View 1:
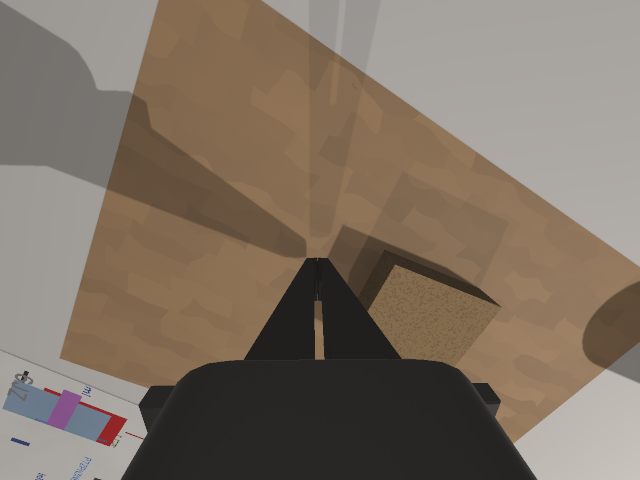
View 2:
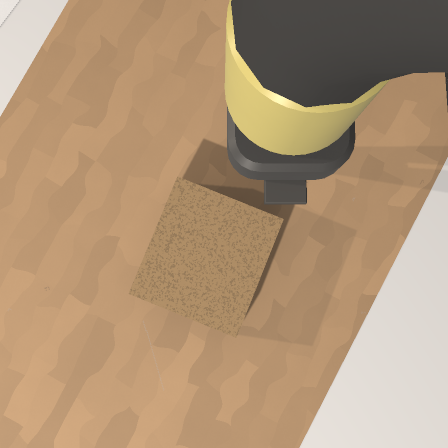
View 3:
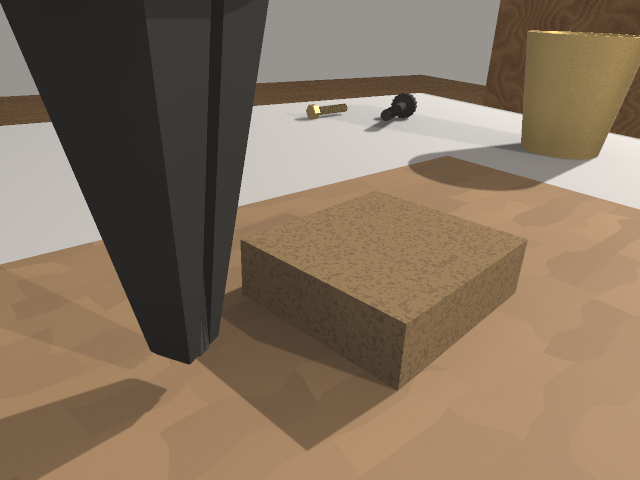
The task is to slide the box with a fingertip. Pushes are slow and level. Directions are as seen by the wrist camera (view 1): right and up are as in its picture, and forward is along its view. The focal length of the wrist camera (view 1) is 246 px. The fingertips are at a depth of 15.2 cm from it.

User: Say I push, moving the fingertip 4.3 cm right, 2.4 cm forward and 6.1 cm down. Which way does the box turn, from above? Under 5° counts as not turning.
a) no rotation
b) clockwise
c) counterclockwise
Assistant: c
